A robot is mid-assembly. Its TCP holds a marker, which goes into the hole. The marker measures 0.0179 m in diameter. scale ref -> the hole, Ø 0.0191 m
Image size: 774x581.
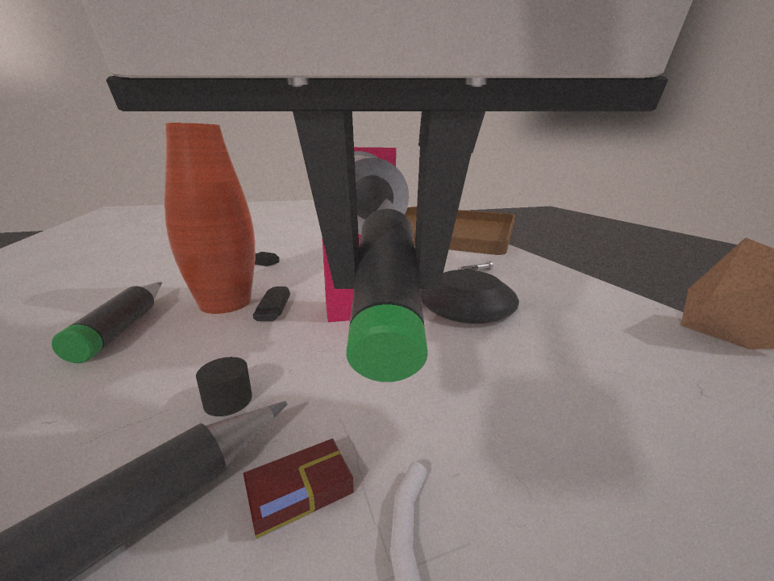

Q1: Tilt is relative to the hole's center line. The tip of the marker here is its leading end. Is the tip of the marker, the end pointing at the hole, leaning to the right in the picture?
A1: Yes
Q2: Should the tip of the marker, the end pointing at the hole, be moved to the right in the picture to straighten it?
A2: No
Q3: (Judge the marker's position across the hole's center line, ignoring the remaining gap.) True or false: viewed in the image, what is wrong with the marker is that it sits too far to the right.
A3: True
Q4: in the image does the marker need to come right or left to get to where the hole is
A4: left
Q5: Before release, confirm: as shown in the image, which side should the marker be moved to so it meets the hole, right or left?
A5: Left
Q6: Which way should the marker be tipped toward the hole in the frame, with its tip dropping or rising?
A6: dropping
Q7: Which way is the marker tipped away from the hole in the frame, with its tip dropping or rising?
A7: rising
